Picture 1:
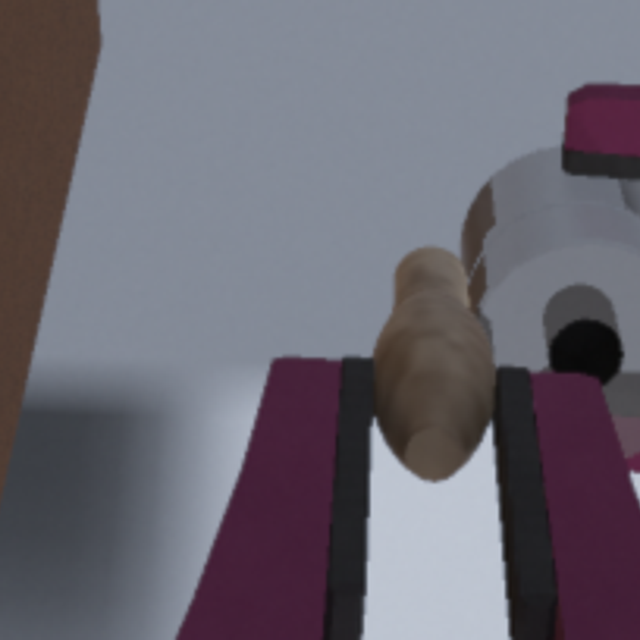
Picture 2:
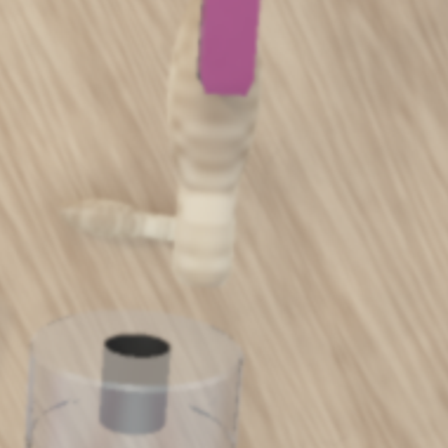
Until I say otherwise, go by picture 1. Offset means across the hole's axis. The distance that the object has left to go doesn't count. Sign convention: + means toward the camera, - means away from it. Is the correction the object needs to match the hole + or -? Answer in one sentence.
The correction is -.
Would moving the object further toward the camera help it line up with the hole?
No
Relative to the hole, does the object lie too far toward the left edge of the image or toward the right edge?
It lies too far toward the left edge.
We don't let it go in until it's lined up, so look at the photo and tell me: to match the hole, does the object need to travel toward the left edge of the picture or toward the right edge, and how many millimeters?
Toward the right edge, 12 mm
